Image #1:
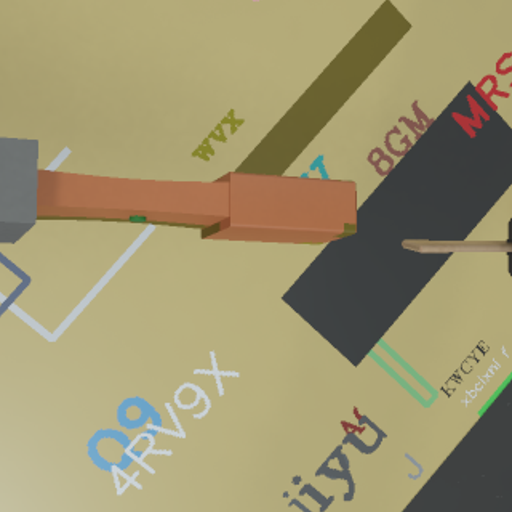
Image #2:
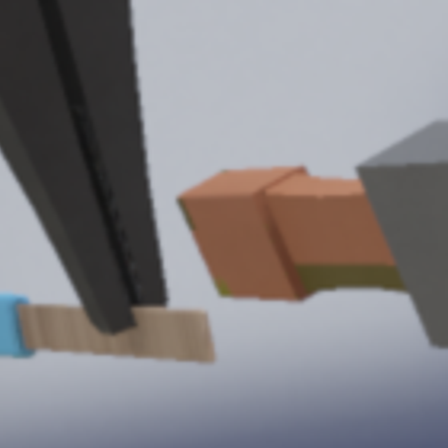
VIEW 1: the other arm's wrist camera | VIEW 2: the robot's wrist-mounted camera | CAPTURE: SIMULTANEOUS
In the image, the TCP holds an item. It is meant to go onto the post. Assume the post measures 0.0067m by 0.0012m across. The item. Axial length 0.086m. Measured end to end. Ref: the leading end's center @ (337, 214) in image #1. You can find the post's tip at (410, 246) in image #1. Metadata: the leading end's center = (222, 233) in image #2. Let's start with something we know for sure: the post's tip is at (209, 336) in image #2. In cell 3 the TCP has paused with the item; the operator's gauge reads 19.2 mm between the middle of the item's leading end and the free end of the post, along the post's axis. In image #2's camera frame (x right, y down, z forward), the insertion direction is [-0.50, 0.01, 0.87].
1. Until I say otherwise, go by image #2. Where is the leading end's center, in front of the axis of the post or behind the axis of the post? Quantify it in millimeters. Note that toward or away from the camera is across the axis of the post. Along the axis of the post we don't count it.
In front, 9.4 mm

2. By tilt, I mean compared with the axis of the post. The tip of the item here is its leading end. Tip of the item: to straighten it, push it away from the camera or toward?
Toward

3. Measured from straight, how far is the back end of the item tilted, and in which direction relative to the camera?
2°, toward the camera

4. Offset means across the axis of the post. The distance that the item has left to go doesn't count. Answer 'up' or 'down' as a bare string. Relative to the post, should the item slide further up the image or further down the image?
down

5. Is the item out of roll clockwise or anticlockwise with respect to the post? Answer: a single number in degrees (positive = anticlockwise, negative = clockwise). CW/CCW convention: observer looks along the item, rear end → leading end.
15

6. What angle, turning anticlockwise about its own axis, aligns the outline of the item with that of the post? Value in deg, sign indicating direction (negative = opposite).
-15

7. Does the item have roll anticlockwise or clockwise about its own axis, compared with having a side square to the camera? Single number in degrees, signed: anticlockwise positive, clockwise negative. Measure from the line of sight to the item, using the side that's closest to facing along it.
27

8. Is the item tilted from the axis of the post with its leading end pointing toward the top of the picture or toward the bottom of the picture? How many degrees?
Up, 1°

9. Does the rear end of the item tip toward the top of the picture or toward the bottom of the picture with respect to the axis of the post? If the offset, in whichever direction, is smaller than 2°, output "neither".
neither
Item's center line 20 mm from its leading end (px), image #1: (200, 205)
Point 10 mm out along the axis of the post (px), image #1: (353, 246)
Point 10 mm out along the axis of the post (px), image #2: (251, 338)
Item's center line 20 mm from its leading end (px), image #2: (311, 233)
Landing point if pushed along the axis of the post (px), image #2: (141, 236)
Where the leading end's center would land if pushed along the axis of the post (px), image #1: (457, 215)
